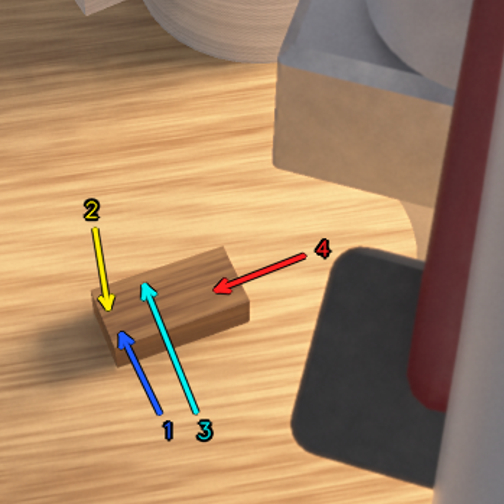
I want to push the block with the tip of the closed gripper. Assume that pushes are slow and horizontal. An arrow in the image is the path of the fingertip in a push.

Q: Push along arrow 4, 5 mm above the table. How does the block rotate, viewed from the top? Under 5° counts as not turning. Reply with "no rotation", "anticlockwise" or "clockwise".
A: no rotation
